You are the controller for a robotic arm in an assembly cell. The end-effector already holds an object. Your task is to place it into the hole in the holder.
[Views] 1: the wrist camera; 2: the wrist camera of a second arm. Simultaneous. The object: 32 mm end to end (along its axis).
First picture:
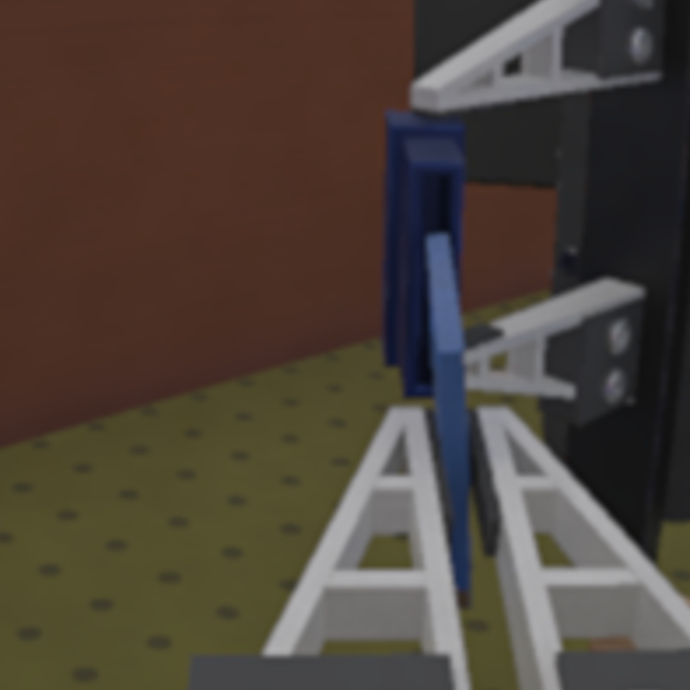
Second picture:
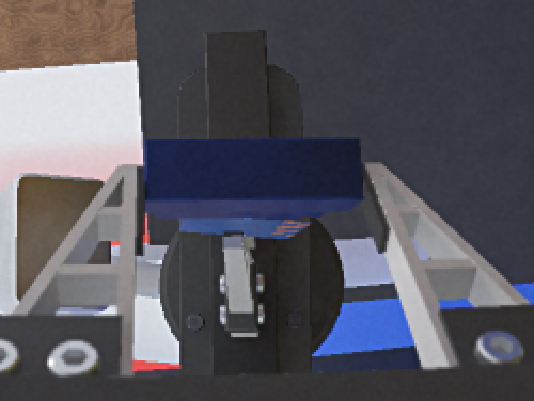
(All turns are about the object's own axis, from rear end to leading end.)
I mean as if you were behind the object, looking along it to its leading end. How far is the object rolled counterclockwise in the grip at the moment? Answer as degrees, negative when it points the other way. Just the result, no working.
5
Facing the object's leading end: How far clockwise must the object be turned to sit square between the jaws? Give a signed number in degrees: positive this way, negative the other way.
-5
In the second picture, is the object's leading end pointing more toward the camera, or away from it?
toward
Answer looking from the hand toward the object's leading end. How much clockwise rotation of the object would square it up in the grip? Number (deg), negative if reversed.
5
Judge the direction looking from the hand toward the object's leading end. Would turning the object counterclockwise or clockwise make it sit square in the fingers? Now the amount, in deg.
5° clockwise
